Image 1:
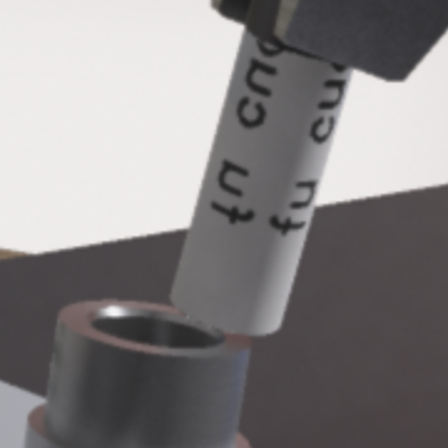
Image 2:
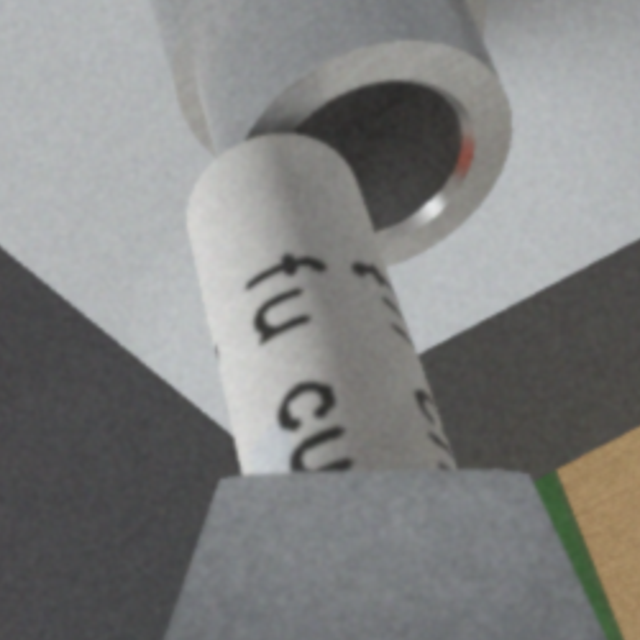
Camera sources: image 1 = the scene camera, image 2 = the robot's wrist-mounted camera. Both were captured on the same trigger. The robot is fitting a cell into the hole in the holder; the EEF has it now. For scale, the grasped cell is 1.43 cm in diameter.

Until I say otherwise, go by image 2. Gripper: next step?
Swing the cell's back end 10° further from the camera, pivoting on its tip. Shift the cell 9 mm to the right and 2 mm further from the camera. Then push it straight in.
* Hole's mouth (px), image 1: x=155, y=327
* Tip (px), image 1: x=224, y=312
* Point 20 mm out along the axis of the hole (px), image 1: x=178, y=171
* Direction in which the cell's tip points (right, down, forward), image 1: [-0.25, 0.92, 0.29]
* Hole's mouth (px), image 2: x=372, y=171
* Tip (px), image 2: x=273, y=211
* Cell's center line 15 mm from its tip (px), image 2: x=309, y=338
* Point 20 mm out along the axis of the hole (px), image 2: x=441, y=363
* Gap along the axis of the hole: 2 mm
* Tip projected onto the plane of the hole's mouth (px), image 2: x=266, y=190
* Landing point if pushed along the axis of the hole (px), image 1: x=221, y=330
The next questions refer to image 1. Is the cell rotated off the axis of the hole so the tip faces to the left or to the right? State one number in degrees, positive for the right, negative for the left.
-6
